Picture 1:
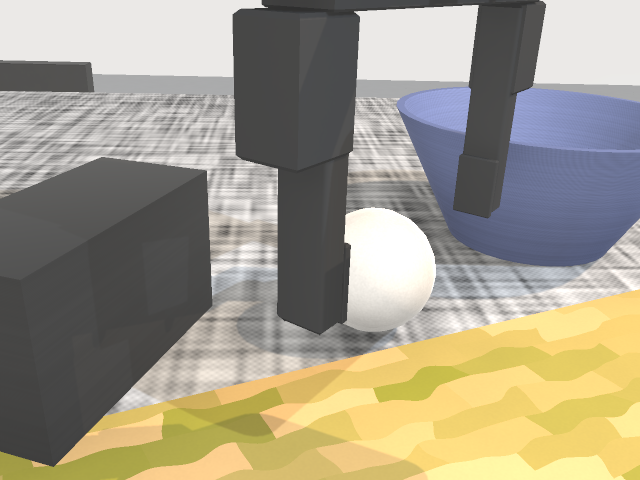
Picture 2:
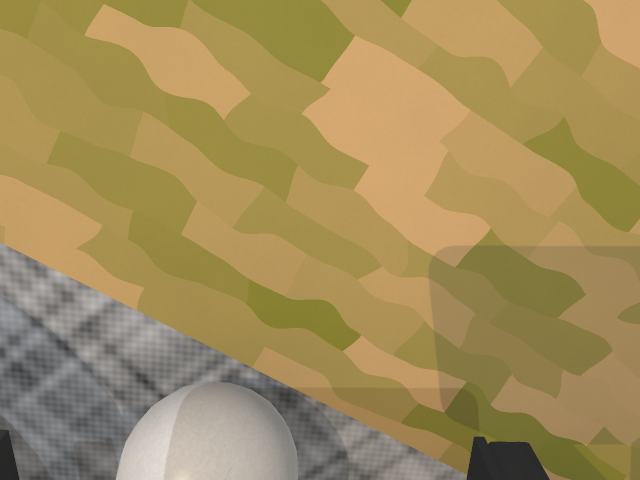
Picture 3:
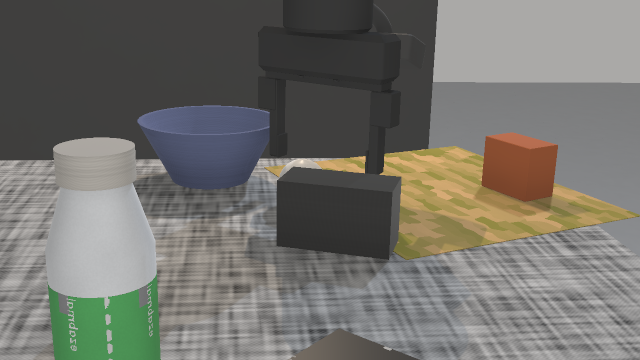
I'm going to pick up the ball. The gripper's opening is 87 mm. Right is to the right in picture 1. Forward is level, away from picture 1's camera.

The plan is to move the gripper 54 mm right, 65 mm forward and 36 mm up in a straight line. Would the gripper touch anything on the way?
Yes.
